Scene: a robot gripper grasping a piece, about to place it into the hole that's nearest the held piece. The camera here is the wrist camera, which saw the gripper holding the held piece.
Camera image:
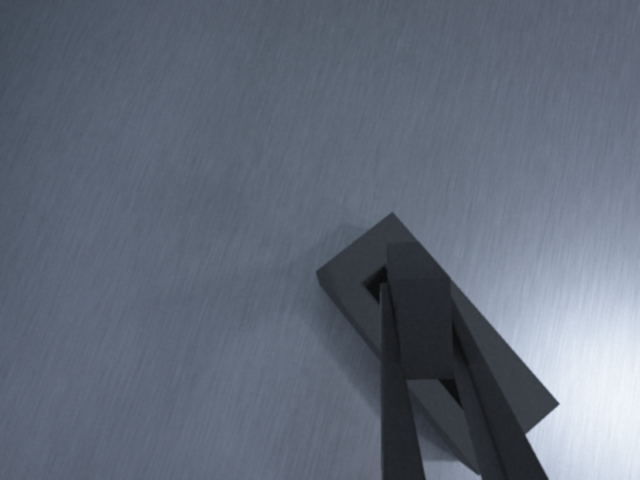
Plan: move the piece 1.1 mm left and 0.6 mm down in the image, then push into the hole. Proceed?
No. Swing the piece's top 3° right and 21° up in the image, pivoting on its lower end. Roll it 36° counterclockwise, as seen from its top. Then make that move, and guide it straight in.
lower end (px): (404, 274)
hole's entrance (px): (390, 294)
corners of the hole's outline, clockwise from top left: (361, 282), (384, 264), (419, 307), (397, 325)
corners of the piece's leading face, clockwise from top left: (386, 243), (419, 241), (421, 305), (389, 306)
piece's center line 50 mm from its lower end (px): (416, 305)
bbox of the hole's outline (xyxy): [361, 264, 419, 325]
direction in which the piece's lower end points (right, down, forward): [0.09, -0.11, 0.99]
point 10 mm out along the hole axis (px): (392, 291)
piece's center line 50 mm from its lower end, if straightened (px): (423, 240)
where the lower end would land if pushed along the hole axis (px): (392, 293)
